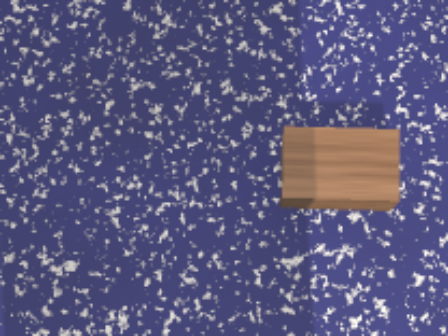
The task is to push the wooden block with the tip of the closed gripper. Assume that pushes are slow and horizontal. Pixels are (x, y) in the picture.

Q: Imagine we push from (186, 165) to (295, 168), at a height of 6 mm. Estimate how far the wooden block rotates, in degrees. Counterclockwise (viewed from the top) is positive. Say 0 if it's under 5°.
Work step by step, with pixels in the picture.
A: In the picture, it goes mostly right.
The center of mass is at (338, 169).
The push's line passes through the center of mass.
Pushing right, through the center of mass, slides it with almost no turn.
Answer: 0
